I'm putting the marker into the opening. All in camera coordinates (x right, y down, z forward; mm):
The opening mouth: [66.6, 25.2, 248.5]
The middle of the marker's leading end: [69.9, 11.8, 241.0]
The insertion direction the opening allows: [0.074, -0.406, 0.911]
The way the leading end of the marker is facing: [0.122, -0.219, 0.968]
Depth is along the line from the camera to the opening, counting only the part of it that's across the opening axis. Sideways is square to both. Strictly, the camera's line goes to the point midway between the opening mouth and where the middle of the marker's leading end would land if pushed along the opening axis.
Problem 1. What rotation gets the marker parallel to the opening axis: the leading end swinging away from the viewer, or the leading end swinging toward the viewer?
Toward

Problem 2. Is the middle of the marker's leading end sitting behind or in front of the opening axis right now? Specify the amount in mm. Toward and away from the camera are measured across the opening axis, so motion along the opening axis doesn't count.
12.6 mm in front

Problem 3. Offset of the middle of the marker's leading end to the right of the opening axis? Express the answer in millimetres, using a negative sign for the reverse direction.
9.3
